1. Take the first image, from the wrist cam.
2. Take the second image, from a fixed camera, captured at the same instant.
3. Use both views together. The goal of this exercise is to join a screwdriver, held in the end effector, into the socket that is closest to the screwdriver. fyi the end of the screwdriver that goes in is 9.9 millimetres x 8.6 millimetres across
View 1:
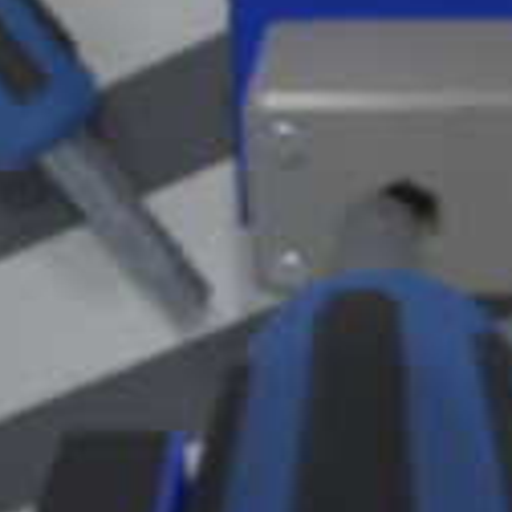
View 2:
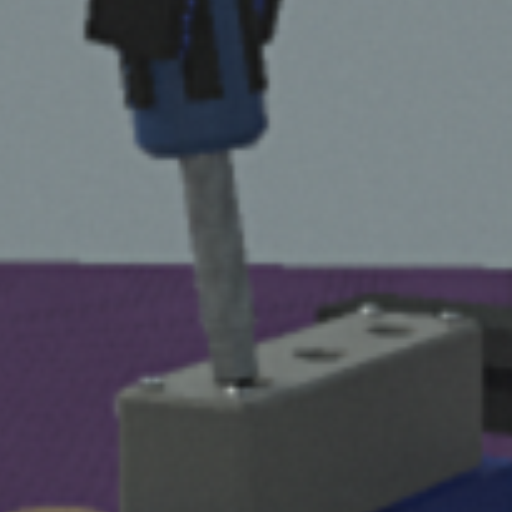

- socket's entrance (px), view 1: (401, 220)
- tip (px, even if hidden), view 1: (376, 225)
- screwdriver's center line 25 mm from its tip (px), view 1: (377, 305)
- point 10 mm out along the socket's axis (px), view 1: (403, 260)
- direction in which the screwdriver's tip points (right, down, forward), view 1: [0.00, -0.24, 0.97]
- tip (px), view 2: (237, 379)
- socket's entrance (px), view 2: (244, 381)
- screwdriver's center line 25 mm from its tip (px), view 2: (218, 248)
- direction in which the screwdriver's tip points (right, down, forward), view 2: [0.14, 0.99, -0.05]
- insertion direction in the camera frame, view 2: [0.01, 1.00, 0.04]
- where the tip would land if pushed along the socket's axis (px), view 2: (237, 383)
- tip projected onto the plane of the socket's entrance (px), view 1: (376, 222)

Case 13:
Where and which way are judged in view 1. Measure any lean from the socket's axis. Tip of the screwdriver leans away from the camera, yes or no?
Yes

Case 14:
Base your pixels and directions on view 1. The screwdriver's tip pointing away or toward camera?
away

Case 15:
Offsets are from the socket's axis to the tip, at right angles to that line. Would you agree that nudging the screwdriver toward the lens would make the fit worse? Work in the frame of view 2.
Yes
